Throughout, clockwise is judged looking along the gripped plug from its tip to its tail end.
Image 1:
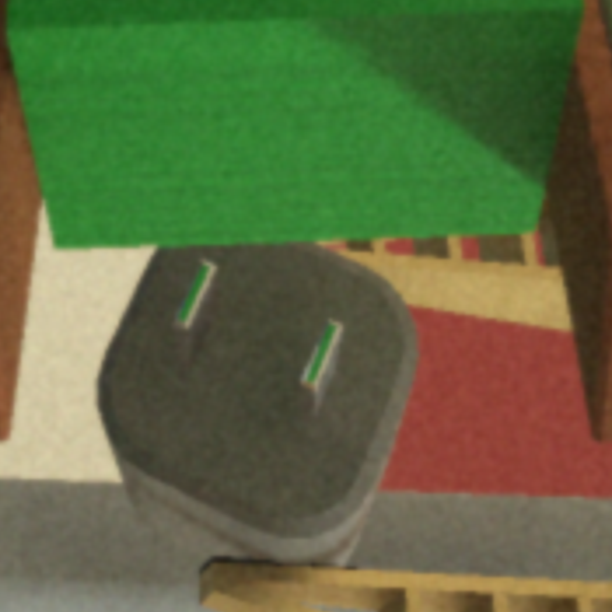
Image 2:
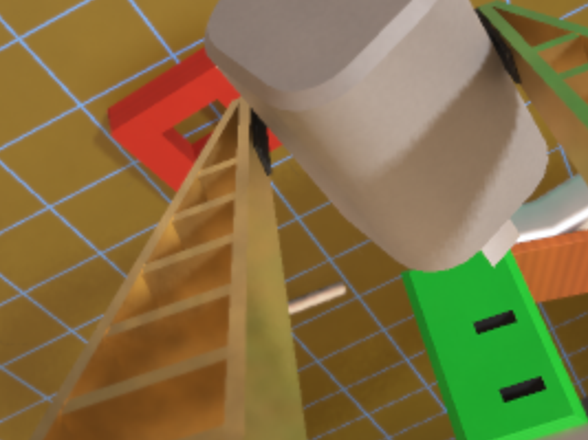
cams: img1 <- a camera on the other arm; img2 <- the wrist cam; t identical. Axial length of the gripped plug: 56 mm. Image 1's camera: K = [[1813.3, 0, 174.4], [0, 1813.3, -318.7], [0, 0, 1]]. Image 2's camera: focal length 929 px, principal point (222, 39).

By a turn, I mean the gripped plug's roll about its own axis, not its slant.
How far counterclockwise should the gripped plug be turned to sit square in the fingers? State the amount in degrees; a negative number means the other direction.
27

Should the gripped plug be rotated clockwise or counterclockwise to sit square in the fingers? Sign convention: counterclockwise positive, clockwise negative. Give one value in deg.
27
